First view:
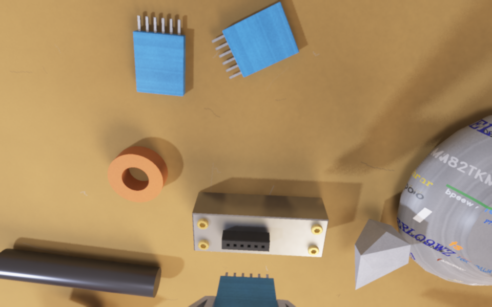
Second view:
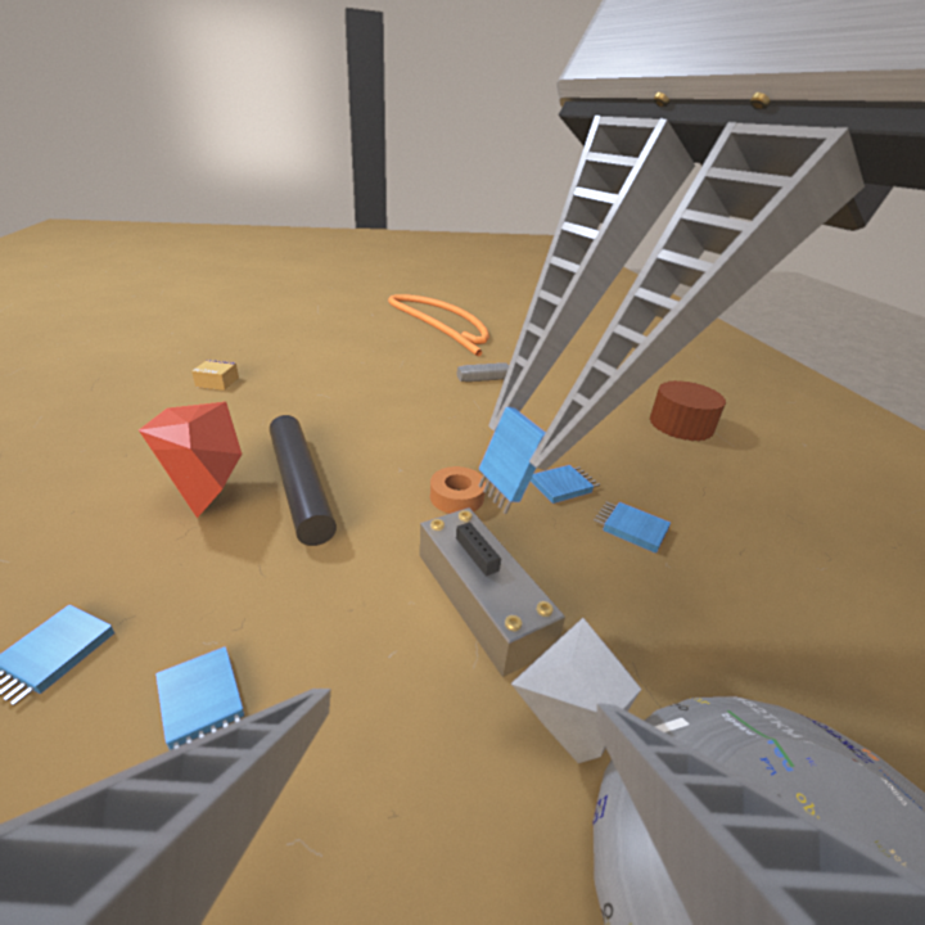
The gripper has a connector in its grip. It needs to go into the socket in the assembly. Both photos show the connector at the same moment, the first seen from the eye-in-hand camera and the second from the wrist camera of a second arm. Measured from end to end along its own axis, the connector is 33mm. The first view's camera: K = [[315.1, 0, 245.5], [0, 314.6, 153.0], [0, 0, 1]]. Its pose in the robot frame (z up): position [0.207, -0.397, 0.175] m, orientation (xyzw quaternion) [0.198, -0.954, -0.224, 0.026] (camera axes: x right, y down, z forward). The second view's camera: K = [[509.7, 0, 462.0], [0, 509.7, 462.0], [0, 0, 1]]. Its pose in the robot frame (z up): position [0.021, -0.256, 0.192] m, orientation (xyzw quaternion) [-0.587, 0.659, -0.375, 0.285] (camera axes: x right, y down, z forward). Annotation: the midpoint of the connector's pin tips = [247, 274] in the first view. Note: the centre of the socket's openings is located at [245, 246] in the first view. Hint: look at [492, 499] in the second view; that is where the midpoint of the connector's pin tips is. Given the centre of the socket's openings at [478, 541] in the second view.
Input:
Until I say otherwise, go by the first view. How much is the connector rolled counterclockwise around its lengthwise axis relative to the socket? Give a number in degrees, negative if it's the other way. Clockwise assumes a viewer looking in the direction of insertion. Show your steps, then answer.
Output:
Across its tip, its midline runs from [225, 273] to [268, 275]
Matched to the socket, that would run from [225, 273] to [268, 275]
So it's rolled about 0°
Final answer: 0

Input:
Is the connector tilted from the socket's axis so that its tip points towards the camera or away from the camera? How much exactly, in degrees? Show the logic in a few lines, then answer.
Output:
If it were straight, the connector would be seen about 47° from end-on
It's seen about 27° from end-on
Its tail end leans 47 - 27 = 20° towards the camera, so its tip points away from the camera
Final answer: 20° away

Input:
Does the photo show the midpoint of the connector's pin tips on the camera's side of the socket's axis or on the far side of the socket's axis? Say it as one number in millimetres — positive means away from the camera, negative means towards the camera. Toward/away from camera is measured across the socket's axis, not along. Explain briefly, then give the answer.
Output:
The first view: tip at [247, 274], socket at [245, 246]
The second view: tip at [492, 499], socket at [478, 541]
Let g be the gap along the axis, d the offset away from the first view's camera, and s the offset to the right in the first view
s ≈ 1.4 mm
In the first view it looks 11.8 mm out along the axis: 0.67 g + 0.74 d = 11.8
In the second view it looks 15.9 mm out along the axis: 0.74 g - 0.39 d - 0.55 s = 15.9
Solving: g = 20.9 mm, d = -3.0 mm
Final answer: -3.0

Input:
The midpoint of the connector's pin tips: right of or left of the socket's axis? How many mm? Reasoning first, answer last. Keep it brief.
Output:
Tip at [247, 274], socket at [245, 246]
Gap along the axis ≈ 20.9 mm
Pushed straight in, it lands at [248, 241]
Its miss has a component of 2.7 px right
Scale that way ≈ 2.01 px/mm
Offset = 2.7 / 2.01 = 1.3 mm
Final answer: 1.3 mm right

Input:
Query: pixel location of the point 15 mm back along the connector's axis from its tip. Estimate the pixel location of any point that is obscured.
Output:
[246, 293]

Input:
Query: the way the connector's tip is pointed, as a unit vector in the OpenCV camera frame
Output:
[0.02, -0.11, 0.99]

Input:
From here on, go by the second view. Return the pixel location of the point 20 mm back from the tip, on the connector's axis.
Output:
[513, 453]

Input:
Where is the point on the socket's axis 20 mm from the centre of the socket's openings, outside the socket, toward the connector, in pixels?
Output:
[482, 501]

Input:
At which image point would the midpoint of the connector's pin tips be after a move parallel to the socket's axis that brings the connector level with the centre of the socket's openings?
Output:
[487, 540]
